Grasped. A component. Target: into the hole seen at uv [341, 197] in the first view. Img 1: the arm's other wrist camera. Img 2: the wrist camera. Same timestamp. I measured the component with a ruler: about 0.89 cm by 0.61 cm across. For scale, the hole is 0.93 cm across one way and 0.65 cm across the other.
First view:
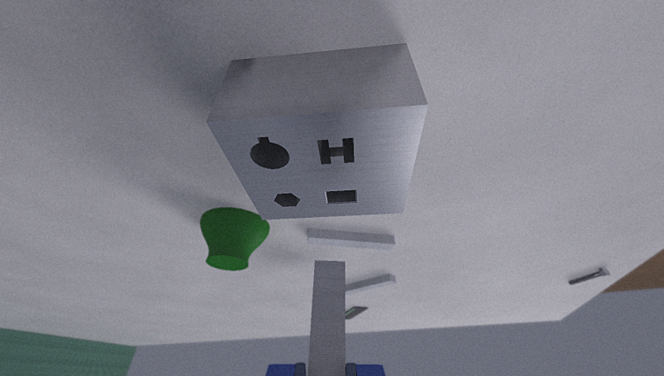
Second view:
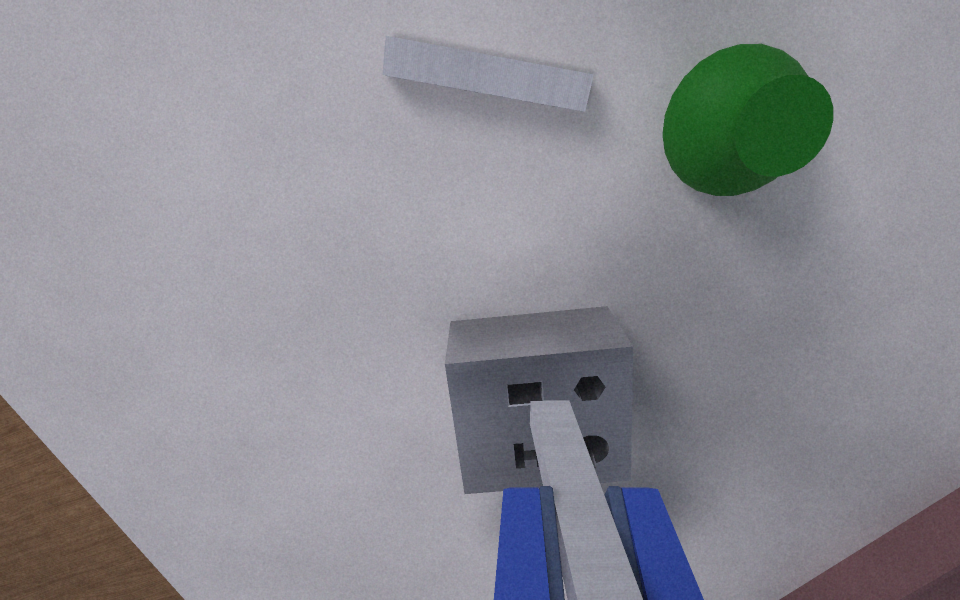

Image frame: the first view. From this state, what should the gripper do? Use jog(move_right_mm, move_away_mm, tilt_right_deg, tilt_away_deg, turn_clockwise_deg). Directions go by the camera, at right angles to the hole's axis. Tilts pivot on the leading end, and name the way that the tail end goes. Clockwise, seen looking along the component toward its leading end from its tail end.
jog(3.9, -7.6, 2, -1, -6)
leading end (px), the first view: (329, 264)
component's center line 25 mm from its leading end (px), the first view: (326, 363)
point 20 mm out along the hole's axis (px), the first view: (343, 257)
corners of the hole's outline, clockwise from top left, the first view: (325, 192), (355, 190), (355, 202), (327, 203)
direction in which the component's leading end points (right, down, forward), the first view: [0.03, -0.81, 0.58]
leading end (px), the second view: (549, 411)
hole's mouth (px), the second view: (525, 394)
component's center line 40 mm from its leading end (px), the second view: (592, 561)
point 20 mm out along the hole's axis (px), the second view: (532, 441)
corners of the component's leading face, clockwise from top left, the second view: (530, 400), (569, 400), (567, 422), (529, 423)
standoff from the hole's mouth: 19 mm
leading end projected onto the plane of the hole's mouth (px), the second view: (539, 369)
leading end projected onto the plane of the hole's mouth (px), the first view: (329, 210)

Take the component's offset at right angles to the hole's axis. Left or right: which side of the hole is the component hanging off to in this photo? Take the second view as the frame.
right
